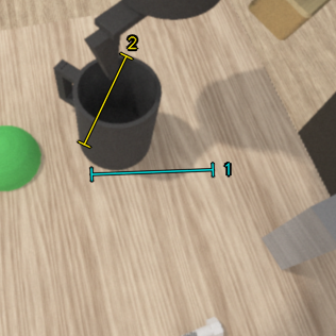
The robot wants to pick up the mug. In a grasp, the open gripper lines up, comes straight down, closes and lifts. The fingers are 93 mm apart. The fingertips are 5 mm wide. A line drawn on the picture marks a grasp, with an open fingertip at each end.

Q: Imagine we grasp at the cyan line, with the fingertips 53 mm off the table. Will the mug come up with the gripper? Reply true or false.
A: false
